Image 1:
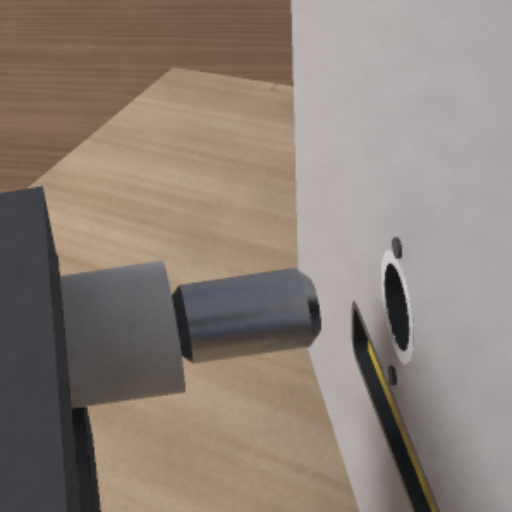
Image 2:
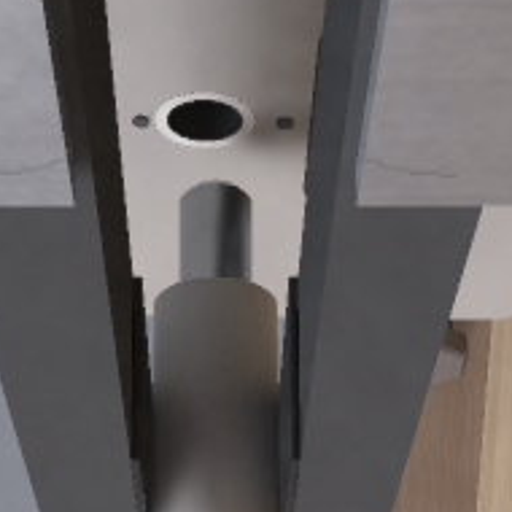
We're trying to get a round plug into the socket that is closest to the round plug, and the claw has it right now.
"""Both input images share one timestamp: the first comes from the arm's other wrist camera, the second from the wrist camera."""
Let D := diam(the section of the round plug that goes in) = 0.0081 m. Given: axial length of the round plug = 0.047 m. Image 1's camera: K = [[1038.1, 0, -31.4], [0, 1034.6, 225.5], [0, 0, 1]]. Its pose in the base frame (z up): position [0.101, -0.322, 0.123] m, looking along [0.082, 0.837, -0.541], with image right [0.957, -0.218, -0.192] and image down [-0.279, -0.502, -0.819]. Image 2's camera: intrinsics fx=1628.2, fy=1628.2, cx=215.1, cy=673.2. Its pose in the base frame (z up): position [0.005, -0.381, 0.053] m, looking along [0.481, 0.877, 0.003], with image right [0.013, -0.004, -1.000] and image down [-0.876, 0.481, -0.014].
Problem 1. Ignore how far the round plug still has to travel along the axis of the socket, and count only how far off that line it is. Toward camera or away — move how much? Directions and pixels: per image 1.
3.2 mm toward the camera.

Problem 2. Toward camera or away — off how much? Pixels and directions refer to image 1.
3.2 mm away from the camera.

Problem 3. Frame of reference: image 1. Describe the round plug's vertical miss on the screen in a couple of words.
Too far up

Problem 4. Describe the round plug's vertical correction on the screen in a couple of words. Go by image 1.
Move it down

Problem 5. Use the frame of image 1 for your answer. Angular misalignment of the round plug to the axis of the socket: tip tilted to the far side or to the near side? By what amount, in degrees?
1° to the far side

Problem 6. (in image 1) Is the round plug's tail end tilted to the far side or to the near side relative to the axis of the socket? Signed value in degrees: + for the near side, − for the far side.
1

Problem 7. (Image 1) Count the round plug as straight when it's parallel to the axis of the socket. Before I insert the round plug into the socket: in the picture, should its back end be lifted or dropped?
Lifted

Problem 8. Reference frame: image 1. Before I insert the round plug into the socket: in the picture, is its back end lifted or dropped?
Dropped
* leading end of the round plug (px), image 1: [313, 305]
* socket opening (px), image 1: [396, 306]
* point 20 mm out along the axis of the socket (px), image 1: [186, 329]
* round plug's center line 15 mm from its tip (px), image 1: [163, 327]
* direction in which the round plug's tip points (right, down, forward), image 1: [0.98, -0.16, -0.13]
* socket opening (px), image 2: [204, 120]
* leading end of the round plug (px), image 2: [215, 193]
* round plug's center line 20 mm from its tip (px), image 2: [215, 357]
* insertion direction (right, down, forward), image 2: [0.01, -0.98, 0.22]
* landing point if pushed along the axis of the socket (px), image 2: [216, 136]
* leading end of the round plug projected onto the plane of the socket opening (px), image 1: [387, 297]
